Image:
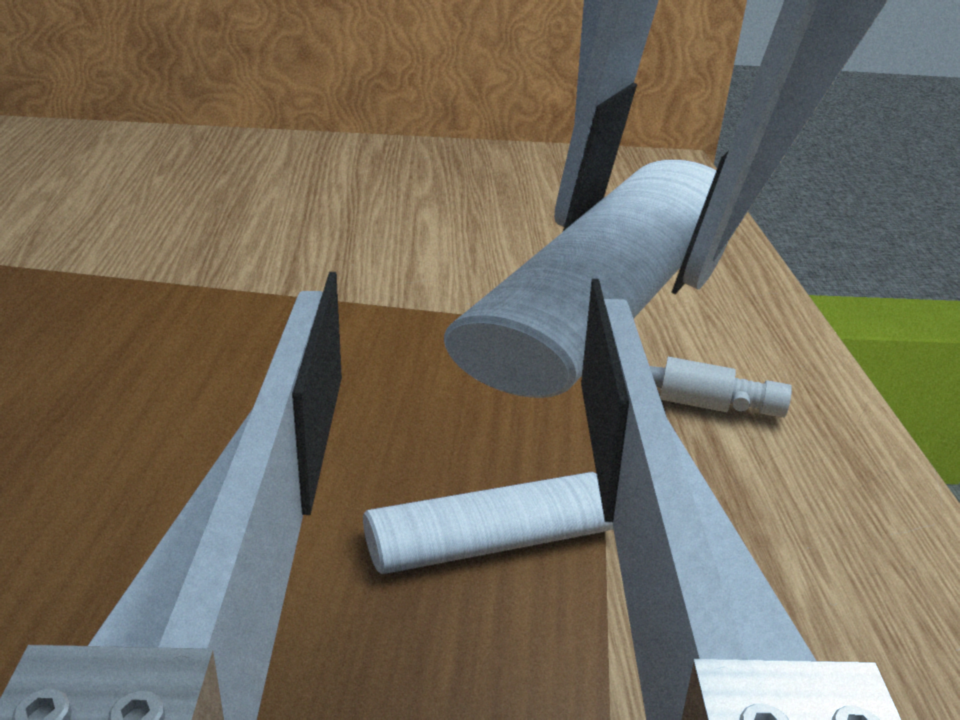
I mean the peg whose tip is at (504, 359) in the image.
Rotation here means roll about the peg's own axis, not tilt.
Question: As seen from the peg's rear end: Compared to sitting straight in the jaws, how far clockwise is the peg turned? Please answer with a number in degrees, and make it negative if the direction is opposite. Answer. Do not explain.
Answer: +16
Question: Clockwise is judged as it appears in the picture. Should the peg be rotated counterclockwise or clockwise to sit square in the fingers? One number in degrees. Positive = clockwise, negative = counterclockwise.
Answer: +16
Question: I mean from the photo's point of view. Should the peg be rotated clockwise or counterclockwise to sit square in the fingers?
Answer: clockwise
